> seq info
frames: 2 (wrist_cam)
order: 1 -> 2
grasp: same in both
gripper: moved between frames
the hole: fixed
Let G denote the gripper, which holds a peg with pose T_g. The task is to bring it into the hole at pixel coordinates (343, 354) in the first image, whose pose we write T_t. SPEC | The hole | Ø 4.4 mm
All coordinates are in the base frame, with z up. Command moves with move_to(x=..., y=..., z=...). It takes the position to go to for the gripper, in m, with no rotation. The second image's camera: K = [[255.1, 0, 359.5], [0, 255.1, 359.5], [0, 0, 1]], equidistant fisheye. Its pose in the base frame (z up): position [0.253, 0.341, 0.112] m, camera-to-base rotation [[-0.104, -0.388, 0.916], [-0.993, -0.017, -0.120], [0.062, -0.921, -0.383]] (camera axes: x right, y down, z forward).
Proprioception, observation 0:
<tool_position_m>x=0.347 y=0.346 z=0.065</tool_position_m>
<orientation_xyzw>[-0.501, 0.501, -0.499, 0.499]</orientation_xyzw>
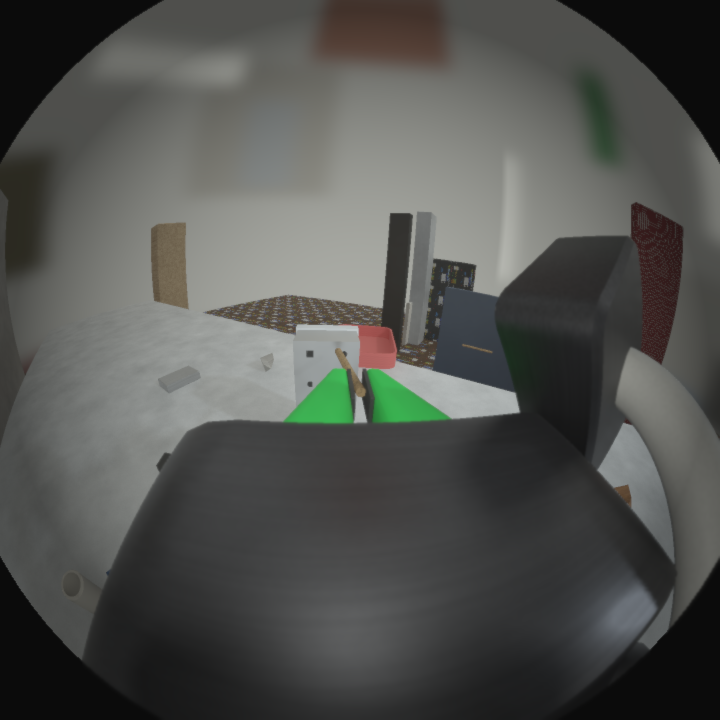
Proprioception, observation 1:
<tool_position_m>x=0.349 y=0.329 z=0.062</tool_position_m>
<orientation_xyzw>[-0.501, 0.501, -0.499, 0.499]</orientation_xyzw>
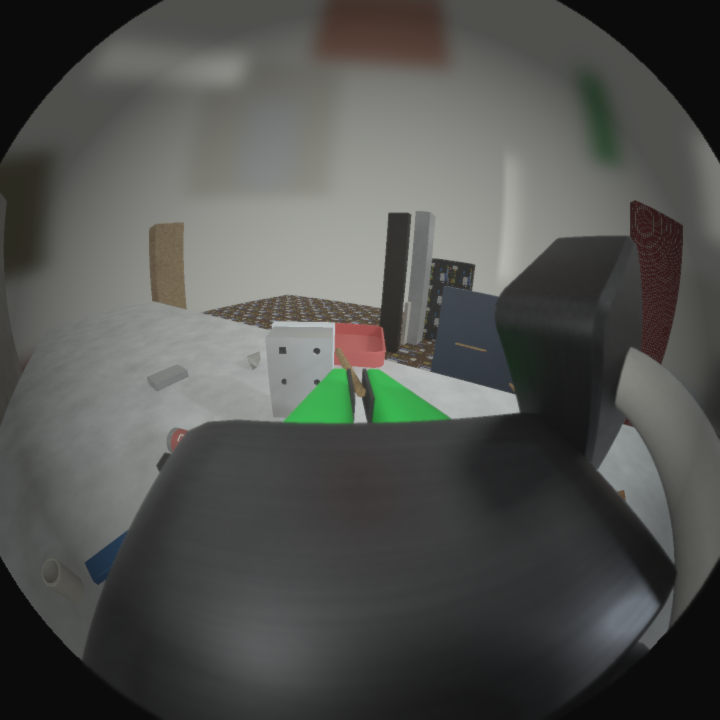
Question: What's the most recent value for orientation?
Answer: [-0.501, 0.501, -0.499, 0.499]
